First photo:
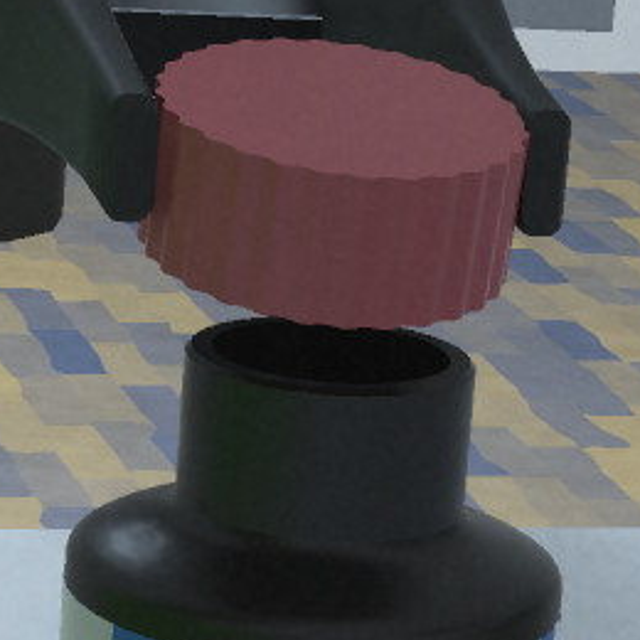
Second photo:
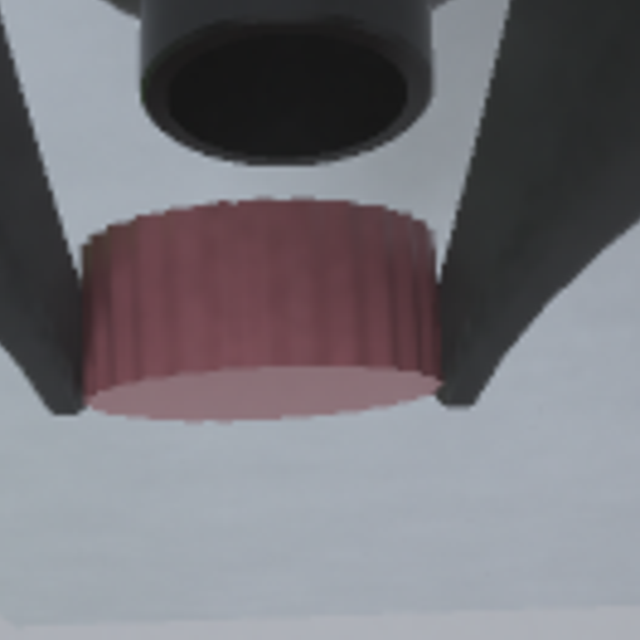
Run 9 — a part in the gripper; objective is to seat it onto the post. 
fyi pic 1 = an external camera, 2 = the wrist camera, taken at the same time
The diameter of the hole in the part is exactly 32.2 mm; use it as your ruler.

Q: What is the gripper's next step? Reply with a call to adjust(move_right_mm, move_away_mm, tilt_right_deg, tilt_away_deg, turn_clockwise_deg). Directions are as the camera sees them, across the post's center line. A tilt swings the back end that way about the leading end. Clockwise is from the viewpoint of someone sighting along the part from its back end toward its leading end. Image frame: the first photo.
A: adjust(1.8, 8.9, -4, 9, 0)
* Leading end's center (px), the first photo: [321, 251]
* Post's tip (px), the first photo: [331, 351]
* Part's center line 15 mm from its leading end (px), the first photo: [341, 114]
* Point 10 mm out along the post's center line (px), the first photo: [338, 258]
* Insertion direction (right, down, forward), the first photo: [-0.07, 0.96, 0.25]
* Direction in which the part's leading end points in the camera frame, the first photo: [-0.13, 0.90, 0.41]
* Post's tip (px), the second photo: [287, 100]
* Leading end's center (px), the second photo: [257, 248]
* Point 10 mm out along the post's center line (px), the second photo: [289, 189]
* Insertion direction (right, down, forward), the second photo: [-0.02, -0.96, 0.27]
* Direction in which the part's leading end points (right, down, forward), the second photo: [-0.05, -0.99, 0.10]
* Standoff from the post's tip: 13 mm
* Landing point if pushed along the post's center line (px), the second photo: [255, 140]
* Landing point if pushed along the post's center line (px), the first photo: [312, 371]
